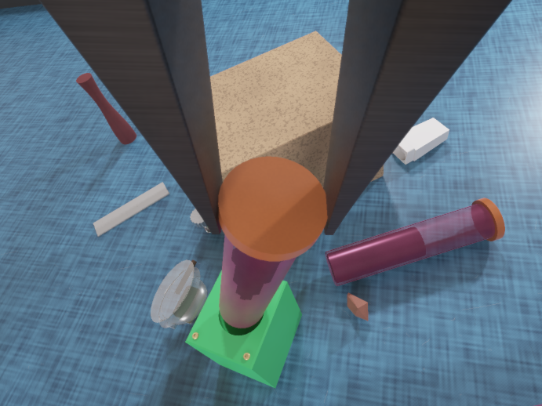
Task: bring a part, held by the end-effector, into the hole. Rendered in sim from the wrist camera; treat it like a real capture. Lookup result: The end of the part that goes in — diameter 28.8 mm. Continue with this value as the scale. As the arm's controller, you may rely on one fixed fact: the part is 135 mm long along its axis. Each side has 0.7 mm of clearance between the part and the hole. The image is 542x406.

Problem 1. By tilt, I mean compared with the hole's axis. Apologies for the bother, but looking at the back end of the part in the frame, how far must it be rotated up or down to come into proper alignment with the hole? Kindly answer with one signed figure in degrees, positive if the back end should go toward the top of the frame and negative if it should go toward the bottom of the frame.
+6°
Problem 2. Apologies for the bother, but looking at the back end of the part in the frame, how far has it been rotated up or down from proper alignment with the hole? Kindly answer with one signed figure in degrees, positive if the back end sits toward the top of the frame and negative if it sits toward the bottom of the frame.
-6°
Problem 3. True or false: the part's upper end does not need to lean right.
true
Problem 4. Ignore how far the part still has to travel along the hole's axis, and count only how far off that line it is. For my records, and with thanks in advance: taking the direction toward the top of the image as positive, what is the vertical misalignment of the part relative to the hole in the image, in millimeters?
+2.1 mm
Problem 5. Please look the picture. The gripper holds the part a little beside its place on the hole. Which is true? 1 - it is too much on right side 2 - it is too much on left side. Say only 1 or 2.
1
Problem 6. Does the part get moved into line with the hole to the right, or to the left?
left
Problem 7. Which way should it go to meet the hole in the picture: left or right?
Left
